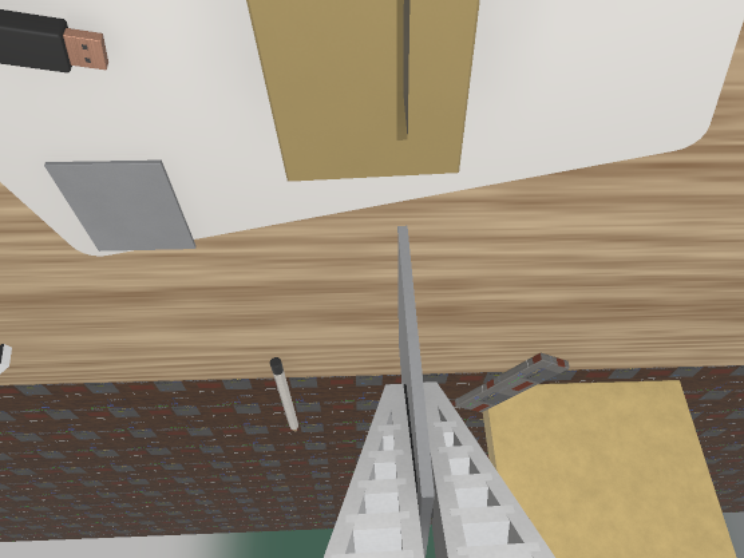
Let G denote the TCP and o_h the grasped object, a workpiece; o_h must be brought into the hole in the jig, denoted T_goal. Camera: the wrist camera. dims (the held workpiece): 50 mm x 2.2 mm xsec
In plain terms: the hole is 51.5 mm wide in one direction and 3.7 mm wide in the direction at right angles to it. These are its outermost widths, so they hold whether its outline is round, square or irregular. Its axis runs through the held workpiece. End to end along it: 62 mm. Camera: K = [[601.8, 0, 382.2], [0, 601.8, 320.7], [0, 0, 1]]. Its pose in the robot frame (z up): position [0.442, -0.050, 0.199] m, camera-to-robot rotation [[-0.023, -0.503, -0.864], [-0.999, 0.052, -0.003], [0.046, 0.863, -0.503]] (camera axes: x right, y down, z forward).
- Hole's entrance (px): (402, 76)
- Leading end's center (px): (402, 291)
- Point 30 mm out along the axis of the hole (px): (409, 146)
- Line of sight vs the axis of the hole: 38°
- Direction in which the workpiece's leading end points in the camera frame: [-0.05, -0.83, 0.55]
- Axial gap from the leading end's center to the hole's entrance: 71.8 mm
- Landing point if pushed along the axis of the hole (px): (388, 103)
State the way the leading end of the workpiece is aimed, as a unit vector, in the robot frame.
[-0.06, 0.01, -1.00]
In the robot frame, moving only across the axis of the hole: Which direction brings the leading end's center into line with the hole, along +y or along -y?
-y
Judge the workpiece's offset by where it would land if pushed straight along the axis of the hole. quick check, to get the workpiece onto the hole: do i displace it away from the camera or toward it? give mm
toward the camera, 9.7 mm
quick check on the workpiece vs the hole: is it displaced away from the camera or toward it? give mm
away from the camera, 9.7 mm
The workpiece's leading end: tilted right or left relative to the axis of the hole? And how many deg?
Left, 1°
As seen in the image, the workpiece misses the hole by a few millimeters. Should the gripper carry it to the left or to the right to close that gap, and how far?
To the right, 5.2 mm
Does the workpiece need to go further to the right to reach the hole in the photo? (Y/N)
Y
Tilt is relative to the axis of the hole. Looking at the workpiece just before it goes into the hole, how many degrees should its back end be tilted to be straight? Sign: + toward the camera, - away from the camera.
-3°
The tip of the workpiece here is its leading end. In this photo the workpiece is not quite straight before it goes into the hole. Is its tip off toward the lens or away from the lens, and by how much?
Away from the lens, 3°
